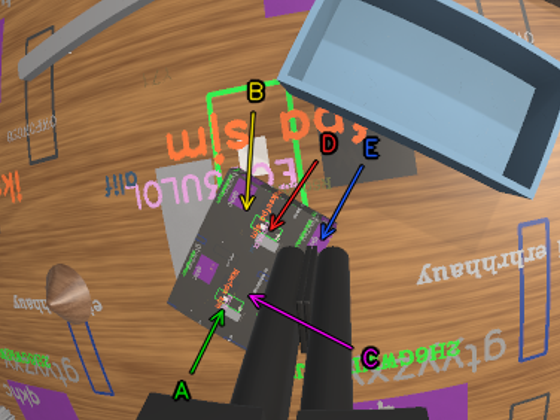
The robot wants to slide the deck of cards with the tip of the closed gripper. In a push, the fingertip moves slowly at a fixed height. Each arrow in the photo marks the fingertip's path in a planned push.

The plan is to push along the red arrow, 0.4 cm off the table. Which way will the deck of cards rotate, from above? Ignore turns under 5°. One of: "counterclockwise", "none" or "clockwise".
none

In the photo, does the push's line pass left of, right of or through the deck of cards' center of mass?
Through it

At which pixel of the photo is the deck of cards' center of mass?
[247, 265]

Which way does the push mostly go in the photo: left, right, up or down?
down

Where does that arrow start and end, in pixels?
From [316, 161] to [271, 228]
